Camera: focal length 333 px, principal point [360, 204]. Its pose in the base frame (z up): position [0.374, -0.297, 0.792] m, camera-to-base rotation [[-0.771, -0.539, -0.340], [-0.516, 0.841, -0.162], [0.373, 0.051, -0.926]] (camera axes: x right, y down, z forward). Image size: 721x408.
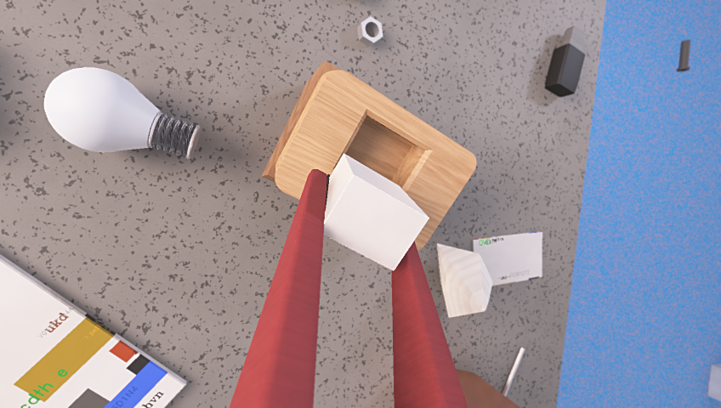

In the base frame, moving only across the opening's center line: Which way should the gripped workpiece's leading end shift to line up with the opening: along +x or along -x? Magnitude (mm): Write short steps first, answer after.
Move right ≈ 12.9 mm, along [-0.78, -0.60, 0.17]
Move down in the image ≈ -10.8 mm, along [-0.62, 0.73, -0.28]
x: 12.9 × -0.78 + -10.8 × -0.62 = -3.4 mm
Answer: 3.4 mm -x

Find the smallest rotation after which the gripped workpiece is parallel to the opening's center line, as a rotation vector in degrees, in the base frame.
[1, -7, 3]

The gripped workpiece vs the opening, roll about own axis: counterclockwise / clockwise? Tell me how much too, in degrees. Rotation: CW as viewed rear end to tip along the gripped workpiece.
1° clockwise

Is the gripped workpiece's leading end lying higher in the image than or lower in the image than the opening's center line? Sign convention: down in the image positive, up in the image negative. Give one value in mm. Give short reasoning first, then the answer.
Tip at [359, 190], opening at [383, 159]
Gap along the axis ≈ 7.9 mm
Pushed straight in, it lands at [355, 184]
Its miss has a component of 23.7 px down in the image
Scale that way ≈ 2.19 px/mm
Offset = 23.7 / 2.19 = 10.8 mm
Answer: 10.8

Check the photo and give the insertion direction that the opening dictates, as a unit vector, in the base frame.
[0.05, -0.33, -0.94]

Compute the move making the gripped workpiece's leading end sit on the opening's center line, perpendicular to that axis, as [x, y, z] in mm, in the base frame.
[-3.3, -15.6, 5.3]

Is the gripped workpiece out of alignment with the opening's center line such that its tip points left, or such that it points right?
Right

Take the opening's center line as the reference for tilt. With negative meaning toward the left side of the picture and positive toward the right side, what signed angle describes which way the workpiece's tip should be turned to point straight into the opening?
-6°
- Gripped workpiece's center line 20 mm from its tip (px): [365, 203]
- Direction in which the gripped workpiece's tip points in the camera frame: [-0.11, -0.29, 0.95]
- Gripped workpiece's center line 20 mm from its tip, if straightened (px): [371, 207]
